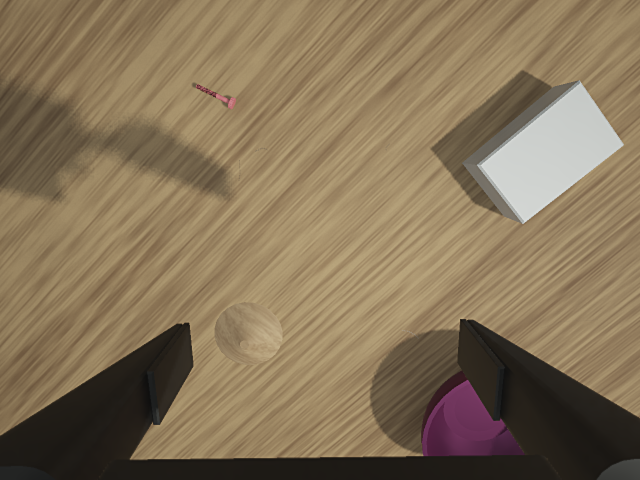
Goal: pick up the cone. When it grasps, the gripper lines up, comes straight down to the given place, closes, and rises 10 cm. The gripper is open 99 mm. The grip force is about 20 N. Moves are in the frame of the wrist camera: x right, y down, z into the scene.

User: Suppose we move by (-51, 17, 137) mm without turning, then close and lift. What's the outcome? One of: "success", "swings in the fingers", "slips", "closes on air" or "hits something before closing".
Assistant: slips

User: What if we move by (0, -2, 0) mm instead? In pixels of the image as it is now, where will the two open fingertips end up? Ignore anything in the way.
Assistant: (192, 340) and (458, 336)

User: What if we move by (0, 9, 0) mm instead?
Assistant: (192, 369) and (458, 366)

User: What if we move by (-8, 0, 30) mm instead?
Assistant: (195, 327) and (418, 324)

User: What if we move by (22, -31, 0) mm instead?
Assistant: (249, 260) and (516, 256)
